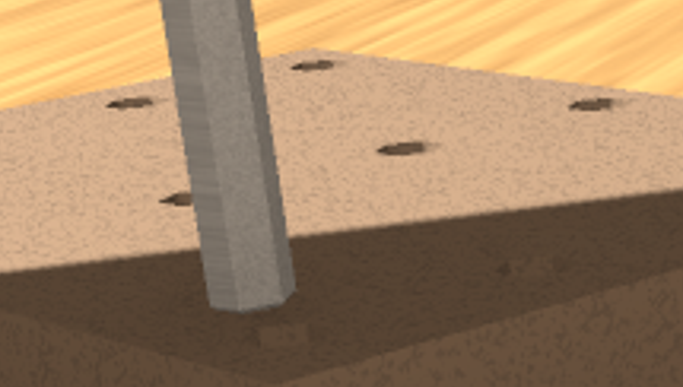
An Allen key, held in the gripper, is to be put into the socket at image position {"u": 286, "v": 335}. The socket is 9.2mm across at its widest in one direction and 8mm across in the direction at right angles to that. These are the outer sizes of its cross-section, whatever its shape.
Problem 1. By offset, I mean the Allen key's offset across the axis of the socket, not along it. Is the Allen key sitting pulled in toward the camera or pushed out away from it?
Pushed out away from the camera, 13.0 mm.

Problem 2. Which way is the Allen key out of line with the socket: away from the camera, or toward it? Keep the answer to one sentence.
It is out of line away from the camera.

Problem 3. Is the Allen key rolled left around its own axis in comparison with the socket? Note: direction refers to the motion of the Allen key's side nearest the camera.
no

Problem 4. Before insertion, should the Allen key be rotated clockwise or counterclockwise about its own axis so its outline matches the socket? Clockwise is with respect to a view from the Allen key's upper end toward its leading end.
clockwise

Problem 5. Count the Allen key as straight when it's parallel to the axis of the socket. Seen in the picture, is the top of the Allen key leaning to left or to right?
left

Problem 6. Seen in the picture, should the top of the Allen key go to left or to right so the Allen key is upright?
right

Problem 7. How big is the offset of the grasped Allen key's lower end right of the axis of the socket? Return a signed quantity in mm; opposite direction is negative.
-2.8

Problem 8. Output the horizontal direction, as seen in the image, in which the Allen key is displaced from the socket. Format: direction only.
left
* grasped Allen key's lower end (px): (254, 302)
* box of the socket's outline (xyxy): [240, 323, 332, 347]
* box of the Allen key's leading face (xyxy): [218, 292, 289, 313]

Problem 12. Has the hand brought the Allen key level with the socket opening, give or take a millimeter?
yes
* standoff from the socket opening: 0.3 mm
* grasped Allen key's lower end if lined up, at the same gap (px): (286, 331)
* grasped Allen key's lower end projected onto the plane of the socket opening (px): (254, 305)
